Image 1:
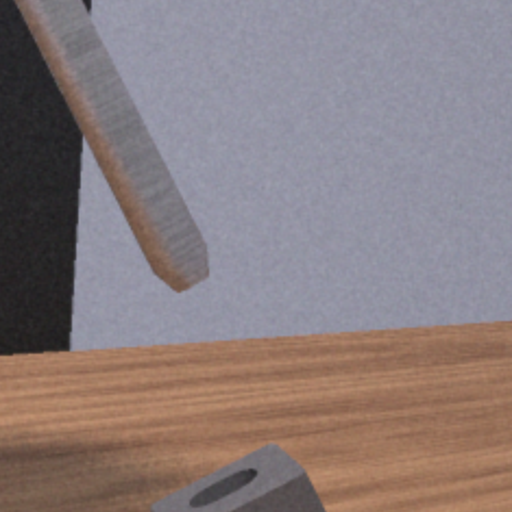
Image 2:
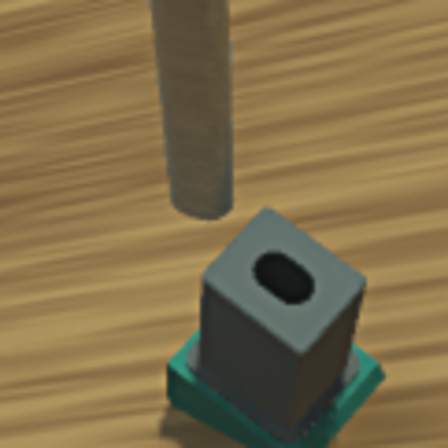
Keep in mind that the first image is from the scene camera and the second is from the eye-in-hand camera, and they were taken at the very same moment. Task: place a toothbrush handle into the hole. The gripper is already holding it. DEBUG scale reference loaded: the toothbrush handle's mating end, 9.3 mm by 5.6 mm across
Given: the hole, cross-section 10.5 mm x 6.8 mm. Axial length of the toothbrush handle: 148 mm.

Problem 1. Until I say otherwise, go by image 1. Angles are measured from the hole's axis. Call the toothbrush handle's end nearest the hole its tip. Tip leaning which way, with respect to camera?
Toward the camera.
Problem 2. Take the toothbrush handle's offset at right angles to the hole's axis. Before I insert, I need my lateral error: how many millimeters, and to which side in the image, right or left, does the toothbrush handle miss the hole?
9.1 mm, right
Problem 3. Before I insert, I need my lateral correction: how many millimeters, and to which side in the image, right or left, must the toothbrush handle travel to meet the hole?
9.1 mm, left
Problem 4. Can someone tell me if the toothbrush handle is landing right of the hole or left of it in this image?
It's landing right of it.
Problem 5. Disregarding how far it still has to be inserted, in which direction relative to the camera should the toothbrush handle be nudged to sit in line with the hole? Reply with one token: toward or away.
toward
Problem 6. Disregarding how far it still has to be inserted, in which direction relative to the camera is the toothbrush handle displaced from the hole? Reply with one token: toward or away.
away
